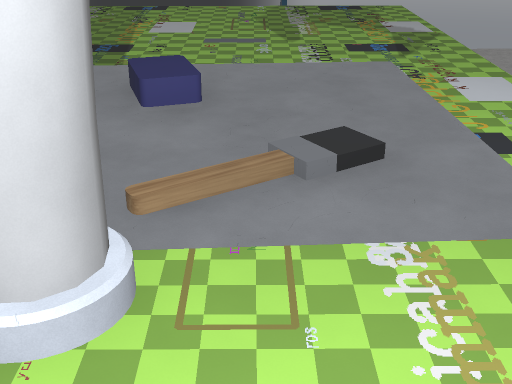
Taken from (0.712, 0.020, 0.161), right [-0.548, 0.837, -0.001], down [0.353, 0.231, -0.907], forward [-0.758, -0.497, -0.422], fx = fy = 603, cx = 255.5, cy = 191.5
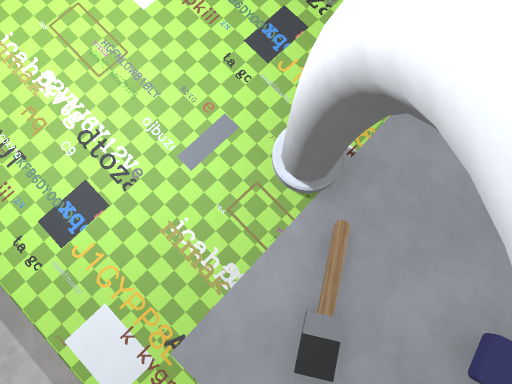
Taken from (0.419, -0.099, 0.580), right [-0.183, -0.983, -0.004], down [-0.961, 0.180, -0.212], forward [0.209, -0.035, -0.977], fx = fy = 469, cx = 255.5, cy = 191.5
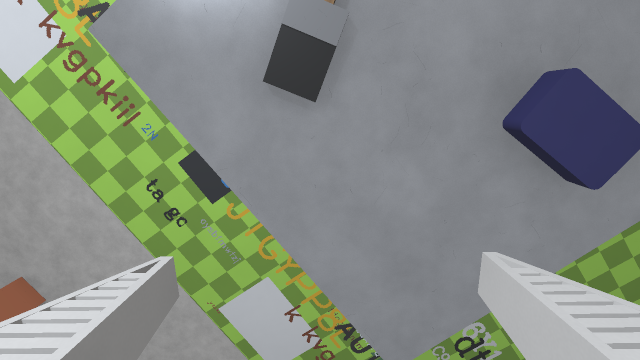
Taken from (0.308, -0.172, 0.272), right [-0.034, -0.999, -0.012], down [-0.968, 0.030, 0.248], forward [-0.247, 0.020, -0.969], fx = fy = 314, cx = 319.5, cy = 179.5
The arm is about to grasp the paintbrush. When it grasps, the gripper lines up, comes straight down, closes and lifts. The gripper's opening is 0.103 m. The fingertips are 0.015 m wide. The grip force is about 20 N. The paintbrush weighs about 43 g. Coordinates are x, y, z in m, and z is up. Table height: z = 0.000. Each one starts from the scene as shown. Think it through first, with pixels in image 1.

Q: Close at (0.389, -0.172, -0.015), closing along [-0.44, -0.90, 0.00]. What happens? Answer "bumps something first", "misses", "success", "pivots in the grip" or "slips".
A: Open fingertips: (243, 168) and (324, 224)
Their height above the table: -0.015 m
Way in: a finger hits the table at (234, 153).
Answer: bumps something first

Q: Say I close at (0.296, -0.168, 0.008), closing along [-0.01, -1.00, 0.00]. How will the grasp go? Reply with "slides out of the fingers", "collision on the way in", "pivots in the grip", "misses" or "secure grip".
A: Open fingertips: (290, 115) and (409, 138)
Their height above the table: 0.008 m
Way in: clear.
Between the pads: nothing. They close 0.003 m to the side of it.
Answer: misses

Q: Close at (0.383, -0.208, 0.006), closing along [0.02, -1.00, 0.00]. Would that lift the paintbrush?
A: Open fingertips: (183, 139) and (306, 167)
Their height above the table: 0.006 m
Way in: a finger hits the paintbrush at (302, 161).
Answer: No
